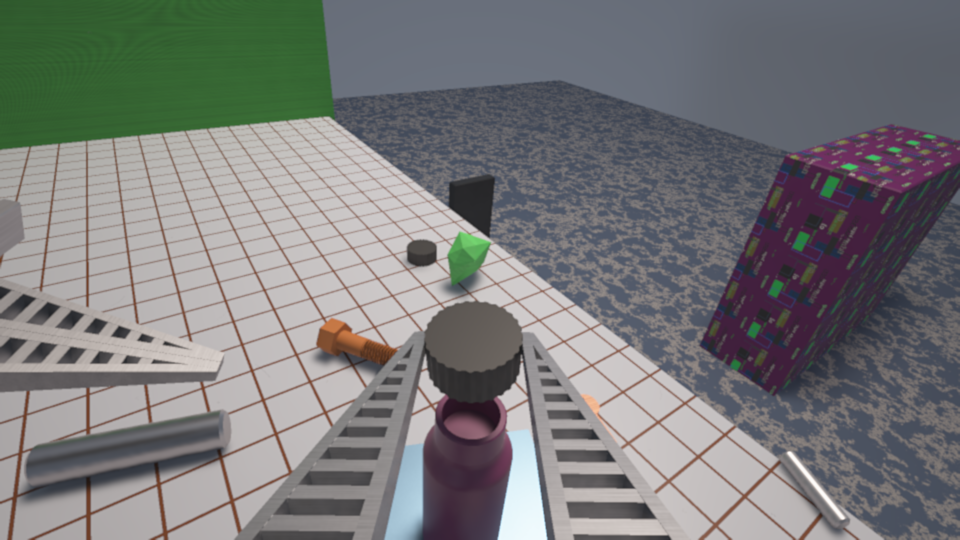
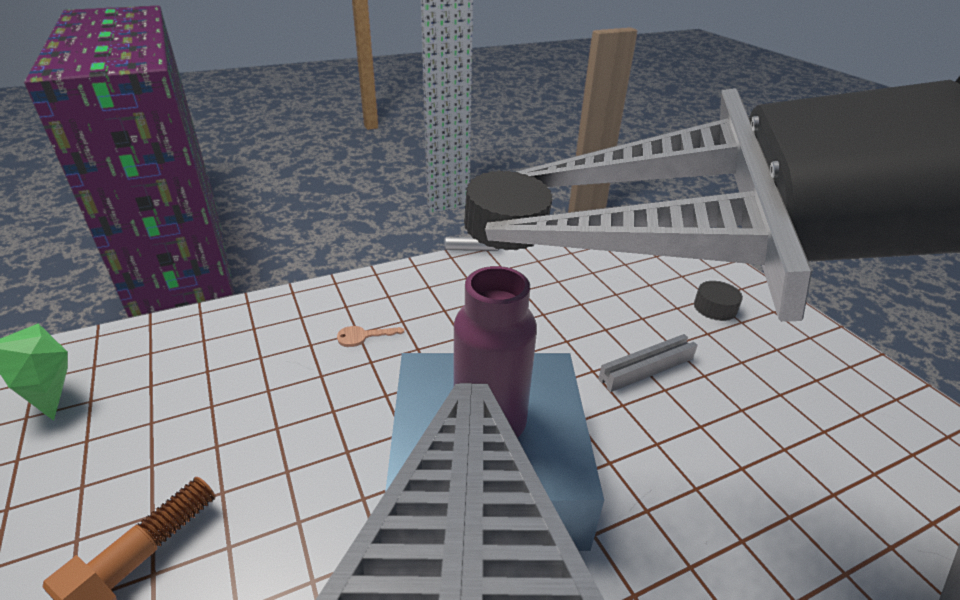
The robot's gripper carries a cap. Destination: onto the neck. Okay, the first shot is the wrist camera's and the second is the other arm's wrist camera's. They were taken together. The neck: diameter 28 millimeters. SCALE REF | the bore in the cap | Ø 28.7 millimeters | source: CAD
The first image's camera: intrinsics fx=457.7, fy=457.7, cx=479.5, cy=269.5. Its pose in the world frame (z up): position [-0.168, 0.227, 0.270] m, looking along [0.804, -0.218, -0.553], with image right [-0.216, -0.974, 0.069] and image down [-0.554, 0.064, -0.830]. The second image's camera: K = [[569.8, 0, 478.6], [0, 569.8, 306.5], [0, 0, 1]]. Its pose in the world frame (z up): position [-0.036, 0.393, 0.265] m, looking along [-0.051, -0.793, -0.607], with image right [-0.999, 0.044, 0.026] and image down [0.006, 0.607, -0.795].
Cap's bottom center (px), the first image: [473, 364]
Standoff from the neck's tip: 28 mm
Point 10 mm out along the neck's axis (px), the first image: [472, 395]
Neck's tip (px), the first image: [471, 413]
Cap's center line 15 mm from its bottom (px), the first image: [473, 333]
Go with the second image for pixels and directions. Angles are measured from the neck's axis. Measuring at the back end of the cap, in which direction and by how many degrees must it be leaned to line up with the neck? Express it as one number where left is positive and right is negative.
+3°
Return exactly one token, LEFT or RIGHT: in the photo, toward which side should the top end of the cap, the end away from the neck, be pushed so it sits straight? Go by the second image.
LEFT
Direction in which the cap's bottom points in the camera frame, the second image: [-0.08, 0.74, 0.67]
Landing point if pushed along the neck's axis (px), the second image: [501, 284]
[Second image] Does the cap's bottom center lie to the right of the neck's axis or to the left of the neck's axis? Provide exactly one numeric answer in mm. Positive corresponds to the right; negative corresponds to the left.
2
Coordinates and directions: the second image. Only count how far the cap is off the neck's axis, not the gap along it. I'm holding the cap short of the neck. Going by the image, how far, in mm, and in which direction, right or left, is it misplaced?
2 mm, right
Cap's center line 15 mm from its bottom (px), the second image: [509, 192]
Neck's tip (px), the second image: [497, 283]
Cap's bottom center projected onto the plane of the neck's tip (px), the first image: [469, 417]
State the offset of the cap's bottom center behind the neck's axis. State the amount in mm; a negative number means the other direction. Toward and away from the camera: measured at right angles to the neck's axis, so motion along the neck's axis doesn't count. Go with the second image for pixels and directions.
-1
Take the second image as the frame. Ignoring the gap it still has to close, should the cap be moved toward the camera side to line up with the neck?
No
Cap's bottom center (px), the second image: [505, 225]
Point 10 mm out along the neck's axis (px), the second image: [498, 263]
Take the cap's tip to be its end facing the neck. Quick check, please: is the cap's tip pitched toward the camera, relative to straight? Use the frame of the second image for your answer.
No
